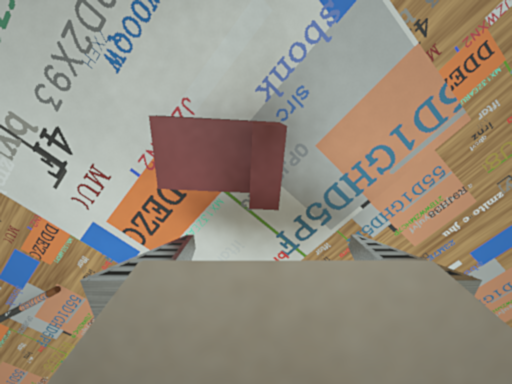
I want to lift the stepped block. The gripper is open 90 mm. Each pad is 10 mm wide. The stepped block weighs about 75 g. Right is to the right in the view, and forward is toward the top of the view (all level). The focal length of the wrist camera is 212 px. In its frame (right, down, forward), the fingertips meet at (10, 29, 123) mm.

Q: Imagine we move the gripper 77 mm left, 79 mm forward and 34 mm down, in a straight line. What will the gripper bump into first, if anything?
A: The stepped block

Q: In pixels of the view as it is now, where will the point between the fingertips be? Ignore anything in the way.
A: (142, 96)

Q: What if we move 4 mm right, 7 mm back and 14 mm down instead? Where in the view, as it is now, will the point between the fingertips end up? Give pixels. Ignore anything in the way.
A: (276, 237)

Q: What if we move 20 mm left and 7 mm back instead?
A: (237, 251)

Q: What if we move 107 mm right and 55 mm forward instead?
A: (493, 145)

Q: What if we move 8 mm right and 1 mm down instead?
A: (286, 240)

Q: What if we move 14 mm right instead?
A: (296, 241)

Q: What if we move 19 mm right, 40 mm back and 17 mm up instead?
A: (305, 315)

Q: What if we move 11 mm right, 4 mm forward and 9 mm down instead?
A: (289, 227)
